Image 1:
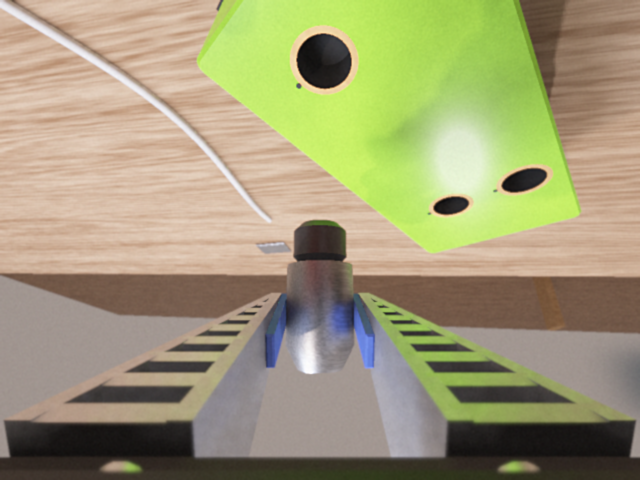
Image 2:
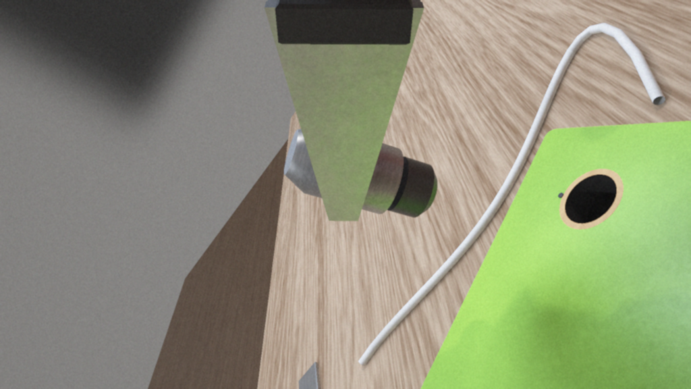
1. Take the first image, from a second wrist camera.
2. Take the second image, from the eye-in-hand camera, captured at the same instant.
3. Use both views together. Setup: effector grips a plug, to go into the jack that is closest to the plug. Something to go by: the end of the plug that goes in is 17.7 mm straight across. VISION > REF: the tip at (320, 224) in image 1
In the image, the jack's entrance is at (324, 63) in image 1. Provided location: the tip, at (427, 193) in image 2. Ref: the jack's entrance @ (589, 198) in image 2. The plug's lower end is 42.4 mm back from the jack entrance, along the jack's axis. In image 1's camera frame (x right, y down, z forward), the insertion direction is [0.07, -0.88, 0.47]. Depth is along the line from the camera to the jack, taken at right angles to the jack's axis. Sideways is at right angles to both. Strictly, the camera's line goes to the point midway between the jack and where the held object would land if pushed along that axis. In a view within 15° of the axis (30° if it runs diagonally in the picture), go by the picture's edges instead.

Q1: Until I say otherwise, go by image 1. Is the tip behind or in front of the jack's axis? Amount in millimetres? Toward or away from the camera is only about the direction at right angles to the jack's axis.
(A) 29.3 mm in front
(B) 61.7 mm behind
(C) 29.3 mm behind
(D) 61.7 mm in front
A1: C
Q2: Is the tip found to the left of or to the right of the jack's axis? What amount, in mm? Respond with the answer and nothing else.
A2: 3.8 mm right
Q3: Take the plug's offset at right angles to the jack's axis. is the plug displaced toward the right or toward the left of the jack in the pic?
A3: toward the right
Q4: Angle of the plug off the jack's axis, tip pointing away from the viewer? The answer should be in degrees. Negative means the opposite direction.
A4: -14
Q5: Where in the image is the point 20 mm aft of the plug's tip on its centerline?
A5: (320, 283)
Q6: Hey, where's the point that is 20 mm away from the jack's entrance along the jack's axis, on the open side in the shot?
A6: (319, 105)
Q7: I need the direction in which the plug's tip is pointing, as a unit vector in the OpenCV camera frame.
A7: [0.00, -0.97, 0.23]
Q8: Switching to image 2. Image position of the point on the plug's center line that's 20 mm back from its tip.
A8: (370, 175)
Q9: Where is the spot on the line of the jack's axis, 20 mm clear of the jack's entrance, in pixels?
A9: (548, 167)
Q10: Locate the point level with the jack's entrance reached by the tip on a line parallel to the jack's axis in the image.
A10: (518, 250)
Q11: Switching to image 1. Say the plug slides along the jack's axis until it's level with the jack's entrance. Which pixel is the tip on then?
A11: (327, 135)
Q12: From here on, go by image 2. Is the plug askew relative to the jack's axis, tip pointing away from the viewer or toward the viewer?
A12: Toward
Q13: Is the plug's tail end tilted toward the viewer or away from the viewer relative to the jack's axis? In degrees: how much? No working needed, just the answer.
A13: 3° away
